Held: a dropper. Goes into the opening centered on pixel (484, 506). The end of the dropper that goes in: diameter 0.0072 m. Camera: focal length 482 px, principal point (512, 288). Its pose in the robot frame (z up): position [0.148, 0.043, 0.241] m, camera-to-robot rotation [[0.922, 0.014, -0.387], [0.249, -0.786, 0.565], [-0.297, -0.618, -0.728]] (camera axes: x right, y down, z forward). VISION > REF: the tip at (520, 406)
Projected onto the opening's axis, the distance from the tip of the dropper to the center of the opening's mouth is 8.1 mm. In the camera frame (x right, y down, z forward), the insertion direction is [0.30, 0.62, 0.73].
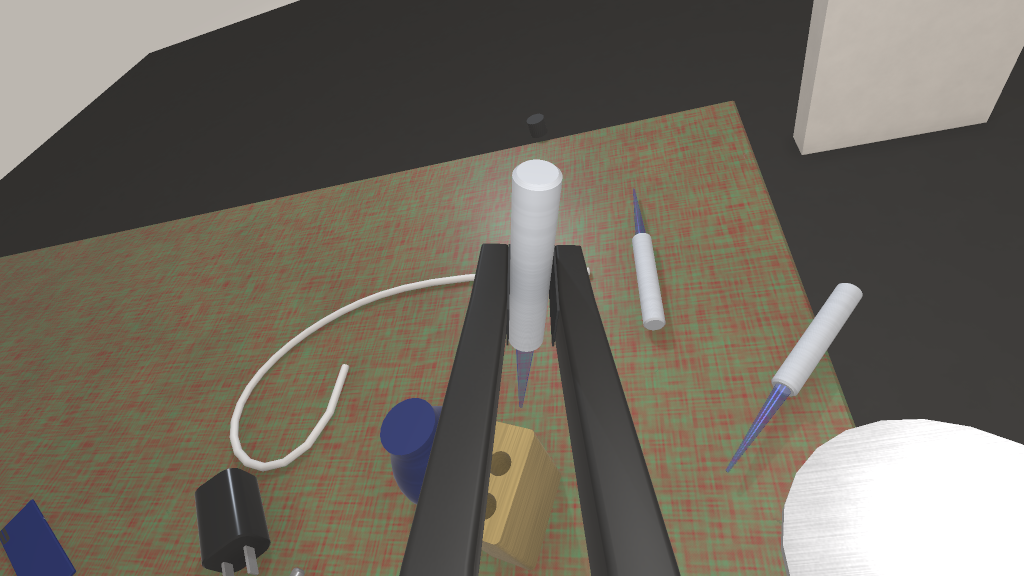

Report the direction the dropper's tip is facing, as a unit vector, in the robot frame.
[-0.30, -0.10, -0.95]
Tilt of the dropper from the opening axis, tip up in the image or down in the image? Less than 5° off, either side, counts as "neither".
neither
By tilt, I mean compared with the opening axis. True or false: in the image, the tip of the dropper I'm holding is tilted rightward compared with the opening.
False
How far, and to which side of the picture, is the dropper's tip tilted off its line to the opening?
18° to the left
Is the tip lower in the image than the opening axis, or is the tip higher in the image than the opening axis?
Higher
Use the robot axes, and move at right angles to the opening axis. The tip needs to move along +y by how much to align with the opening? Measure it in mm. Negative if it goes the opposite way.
-40
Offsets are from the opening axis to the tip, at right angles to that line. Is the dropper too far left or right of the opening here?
right
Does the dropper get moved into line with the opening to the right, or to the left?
left
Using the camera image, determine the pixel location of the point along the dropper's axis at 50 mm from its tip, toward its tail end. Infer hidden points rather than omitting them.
(525, 338)
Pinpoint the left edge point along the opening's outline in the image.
(472, 507)
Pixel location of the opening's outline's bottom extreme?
(483, 519)
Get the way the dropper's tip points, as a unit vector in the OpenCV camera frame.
[-0.02, 0.66, 0.75]
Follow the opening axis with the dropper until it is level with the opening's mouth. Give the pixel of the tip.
(526, 414)
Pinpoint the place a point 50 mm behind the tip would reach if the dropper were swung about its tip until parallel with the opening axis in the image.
(480, 343)
